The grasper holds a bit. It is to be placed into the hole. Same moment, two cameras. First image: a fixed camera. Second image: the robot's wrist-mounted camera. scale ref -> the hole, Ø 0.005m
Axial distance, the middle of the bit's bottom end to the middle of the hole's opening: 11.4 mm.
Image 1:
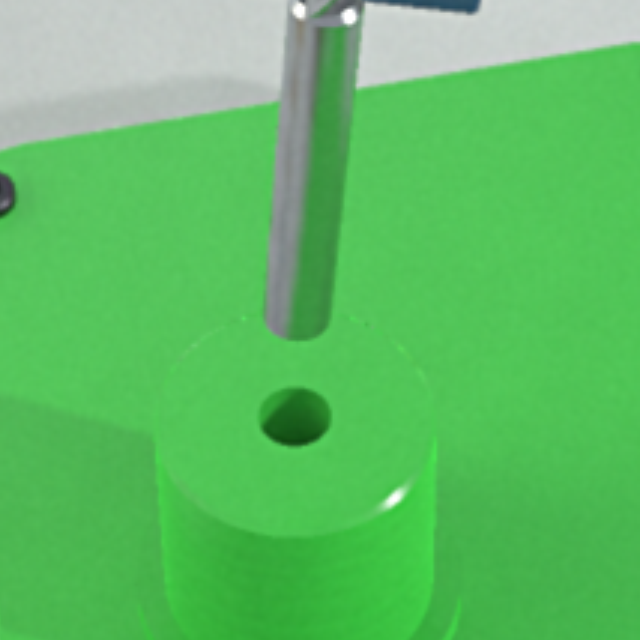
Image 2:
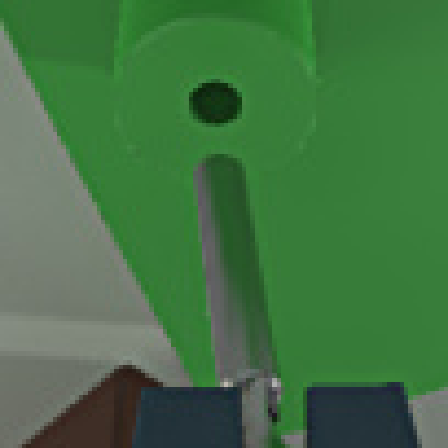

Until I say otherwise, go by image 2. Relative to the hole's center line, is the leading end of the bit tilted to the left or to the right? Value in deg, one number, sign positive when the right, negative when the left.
-4
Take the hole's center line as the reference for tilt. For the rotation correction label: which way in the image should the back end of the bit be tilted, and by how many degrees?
Left, 4°
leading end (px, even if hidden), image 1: (296, 317)
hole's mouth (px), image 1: (294, 416)
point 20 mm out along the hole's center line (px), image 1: (290, 226)
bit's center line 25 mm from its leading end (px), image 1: (320, 64)
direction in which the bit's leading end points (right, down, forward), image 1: [-0.03, 0.64, 0.77]
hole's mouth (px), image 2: (215, 104)
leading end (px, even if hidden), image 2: (219, 172)
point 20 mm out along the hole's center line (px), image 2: (214, 222)
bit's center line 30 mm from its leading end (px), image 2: (249, 385)
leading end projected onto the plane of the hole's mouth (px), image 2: (219, 107)
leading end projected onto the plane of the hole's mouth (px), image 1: (299, 422)
